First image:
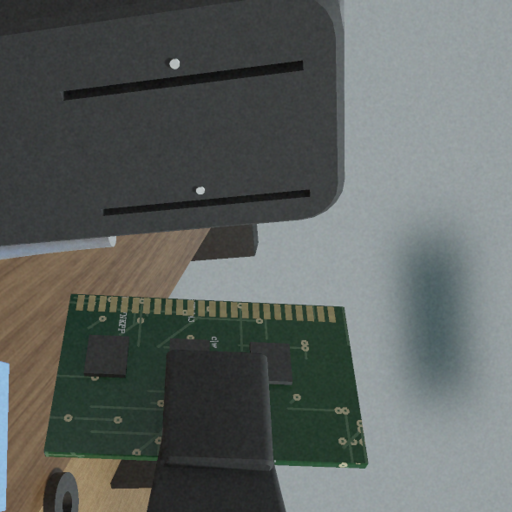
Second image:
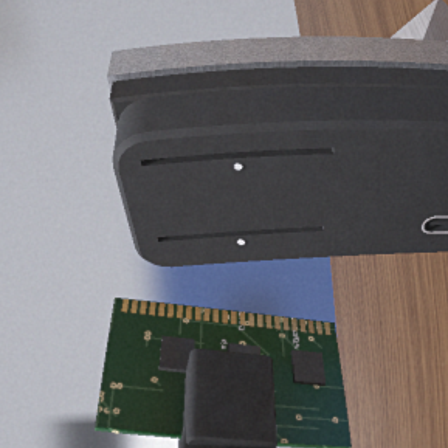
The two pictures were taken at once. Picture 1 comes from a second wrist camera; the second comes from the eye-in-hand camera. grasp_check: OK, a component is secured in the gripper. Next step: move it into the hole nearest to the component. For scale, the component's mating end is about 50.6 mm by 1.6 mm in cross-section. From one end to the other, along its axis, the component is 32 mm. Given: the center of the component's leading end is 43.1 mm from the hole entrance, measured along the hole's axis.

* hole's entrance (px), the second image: (237, 155)
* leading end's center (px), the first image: (208, 302)
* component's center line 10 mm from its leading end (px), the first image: (208, 346)
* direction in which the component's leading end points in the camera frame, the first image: [0.01, -0.80, 0.60]

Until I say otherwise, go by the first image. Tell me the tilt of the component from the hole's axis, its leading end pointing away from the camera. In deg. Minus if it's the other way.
-5
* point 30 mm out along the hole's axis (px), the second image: (247, 239)
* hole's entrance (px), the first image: (203, 203)
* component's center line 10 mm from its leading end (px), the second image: (227, 347)

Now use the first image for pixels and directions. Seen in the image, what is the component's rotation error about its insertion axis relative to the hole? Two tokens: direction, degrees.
clockwise 13
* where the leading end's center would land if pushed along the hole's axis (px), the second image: (218, 181)

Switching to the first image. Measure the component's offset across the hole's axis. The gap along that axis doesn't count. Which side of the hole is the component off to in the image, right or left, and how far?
Right, 3.3 mm

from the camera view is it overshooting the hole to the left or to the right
to the right

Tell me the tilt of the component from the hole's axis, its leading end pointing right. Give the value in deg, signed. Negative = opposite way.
-4

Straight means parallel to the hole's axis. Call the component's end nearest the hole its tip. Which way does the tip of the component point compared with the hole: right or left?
Left

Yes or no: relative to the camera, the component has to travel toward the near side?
No

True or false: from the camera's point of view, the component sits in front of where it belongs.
True
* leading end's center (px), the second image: (227, 311)
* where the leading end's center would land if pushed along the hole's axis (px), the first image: (220, 169)
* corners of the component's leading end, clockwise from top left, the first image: (74, 293), (341, 305), (339, 311), (74, 298)
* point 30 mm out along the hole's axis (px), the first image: (193, 289)
